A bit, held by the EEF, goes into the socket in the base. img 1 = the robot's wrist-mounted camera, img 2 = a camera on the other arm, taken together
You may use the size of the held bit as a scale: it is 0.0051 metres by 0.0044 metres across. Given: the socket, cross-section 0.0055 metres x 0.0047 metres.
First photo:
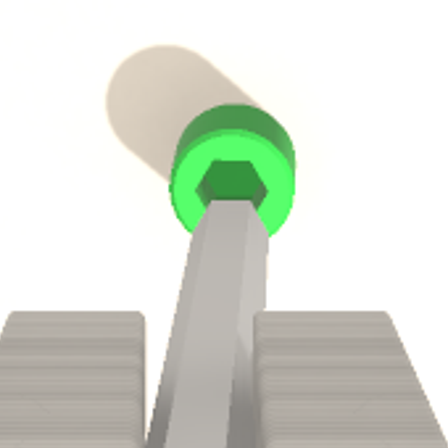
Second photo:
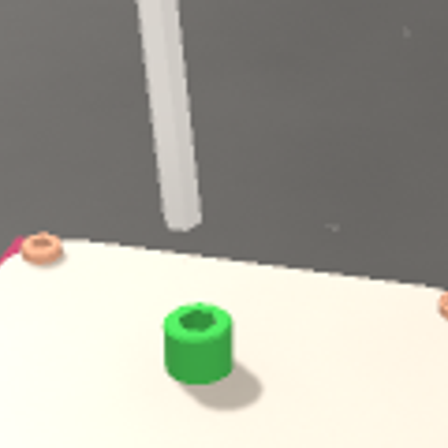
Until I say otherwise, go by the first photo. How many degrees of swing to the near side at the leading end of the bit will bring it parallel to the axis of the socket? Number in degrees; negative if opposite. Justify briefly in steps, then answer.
Leading end at (230, 232)
30 mm back along its center line: (216, 337)
If it were straight, that would be at (208, 415)
The difference has a component of 76.2 px to the near side
At about 17.54 px/mm, that's 76.2 / 17.54 = 4.3 mm
Its tail end leans asin(4.3 / 30) = 8° that way, so its leading end points to the far side
=> 8
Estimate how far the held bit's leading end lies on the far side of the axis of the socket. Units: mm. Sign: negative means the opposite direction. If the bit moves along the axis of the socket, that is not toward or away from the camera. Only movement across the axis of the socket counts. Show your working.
The first photo: leading end at (230, 232), socket at (231, 191)
The second photo: leading end at (182, 220), socket at (197, 320)
Let g be the gap along the axis, d the offset away from the first photo's camera, and s the offset to the right in the first photo
s ≈ 0.3 mm
In the first photo it looks 2.7 mm out along the axis: 0.31 g + 0.95 d = 2.7
In the second photo it looks 12.8 mm out along the axis: 0.83 g + 0.5 d + 0.24 s = 12.8
Solving: g = 17.0 mm, d = -2.7 mm
=> -2.7
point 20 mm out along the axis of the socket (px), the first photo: (219, 286)
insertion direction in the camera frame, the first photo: [0.06, -0.18, 0.98]
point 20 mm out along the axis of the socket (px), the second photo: (192, 189)
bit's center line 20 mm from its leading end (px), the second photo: (167, 92)
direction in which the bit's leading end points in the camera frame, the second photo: [0.06, 0.83, 0.56]
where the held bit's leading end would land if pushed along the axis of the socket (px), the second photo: (187, 330)
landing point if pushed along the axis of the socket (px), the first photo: (239, 157)
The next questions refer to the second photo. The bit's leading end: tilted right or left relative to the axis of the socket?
right
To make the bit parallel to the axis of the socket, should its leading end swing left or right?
left
